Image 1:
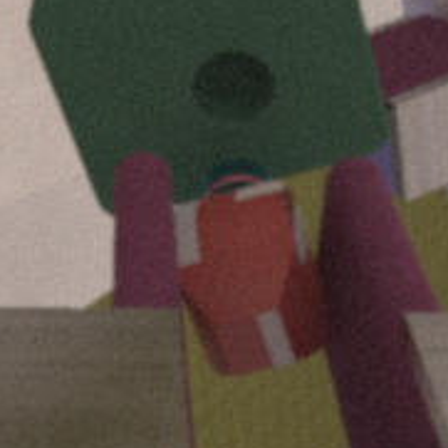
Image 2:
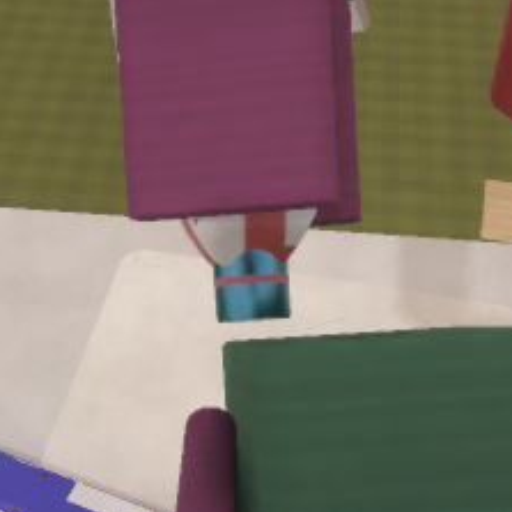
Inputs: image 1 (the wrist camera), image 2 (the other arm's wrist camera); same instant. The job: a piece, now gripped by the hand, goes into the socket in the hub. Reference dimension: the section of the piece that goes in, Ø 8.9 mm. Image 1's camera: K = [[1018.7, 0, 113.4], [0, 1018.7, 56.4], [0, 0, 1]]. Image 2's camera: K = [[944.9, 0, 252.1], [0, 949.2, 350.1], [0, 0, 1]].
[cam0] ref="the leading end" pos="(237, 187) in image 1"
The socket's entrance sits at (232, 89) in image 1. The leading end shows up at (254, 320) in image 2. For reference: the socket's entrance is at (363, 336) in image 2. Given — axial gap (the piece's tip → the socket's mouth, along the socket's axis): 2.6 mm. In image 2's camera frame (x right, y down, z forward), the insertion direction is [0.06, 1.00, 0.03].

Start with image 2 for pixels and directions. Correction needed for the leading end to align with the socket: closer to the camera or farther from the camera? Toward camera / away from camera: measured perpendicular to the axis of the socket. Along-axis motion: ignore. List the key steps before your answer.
Image 2: leading end at (254, 320), socket at (363, 336)
Image 1: leading end at (237, 187), socket at (232, 89)
Let g be the gap along the axis, d the offset away from image 2's camera, and s the offset to the right in image 2
s ≈ -12.7 mm
In image 2 it looks 2.6 mm out along the axis: 1.0 g + 0.03 d = 2.6
In image 1 it looks -1.8 mm across the axis (right is positive): -1.0 d + 0.09 s = -1.8
Solving: g = 2.6 mm, d = 0.7 mm
So: closer
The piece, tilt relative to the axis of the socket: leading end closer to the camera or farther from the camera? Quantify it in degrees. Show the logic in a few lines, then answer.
If it were straight, the piece would be seen about 90° from end-on
It's seen about 92° from end-on
Its back end leans 92 - 90 = 2° farther from the camera, so its leading end points closer to the camera
So: closer, 2°
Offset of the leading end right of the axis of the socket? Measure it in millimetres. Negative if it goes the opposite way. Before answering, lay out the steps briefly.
Leading end at (254, 320), socket at (363, 336)
Gap along the axis ≈ 2.6 mm
Pushed straight in, it lands at (255, 342)
Its miss has a component of 108.6 px left
Scale that way ≈ 8.52 px/mm
Offset = 108.6 / 8.52 = 12.7 mm
So: -12.7
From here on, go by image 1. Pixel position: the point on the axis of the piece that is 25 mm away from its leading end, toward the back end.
(252, 322)
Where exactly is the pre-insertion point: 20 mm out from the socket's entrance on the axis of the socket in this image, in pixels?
(249, 177)
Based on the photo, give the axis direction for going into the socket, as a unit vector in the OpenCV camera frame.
[0.01, -0.44, 0.90]
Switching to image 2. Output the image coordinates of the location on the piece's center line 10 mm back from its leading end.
(248, 235)
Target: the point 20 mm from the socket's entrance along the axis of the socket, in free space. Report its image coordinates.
(354, 163)
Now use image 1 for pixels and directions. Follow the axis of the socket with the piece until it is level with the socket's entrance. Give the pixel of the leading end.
(235, 176)
